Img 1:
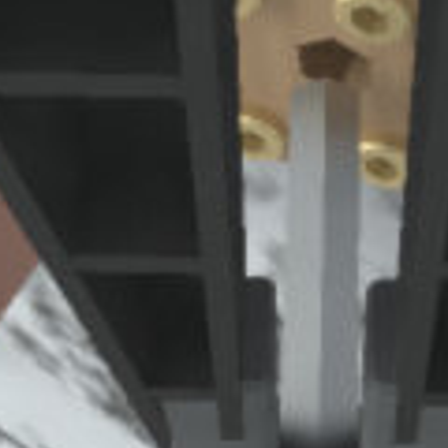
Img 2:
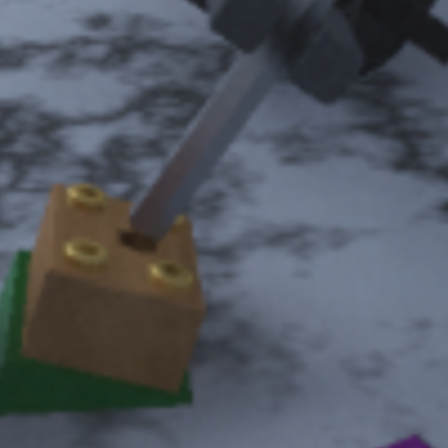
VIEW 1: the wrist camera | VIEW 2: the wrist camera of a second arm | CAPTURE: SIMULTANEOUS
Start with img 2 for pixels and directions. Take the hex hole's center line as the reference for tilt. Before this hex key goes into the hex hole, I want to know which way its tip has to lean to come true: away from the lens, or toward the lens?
Away from the lens
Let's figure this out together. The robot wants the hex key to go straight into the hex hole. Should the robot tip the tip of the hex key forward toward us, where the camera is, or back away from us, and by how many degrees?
Back away from us, 3 degrees.
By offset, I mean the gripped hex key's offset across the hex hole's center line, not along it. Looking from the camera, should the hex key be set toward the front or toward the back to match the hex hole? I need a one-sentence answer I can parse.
It should be set toward the back.
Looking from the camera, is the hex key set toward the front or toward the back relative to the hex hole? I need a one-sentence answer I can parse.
It is set toward the front.
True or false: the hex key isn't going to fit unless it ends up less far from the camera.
False
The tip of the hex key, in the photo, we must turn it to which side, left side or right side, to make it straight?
right
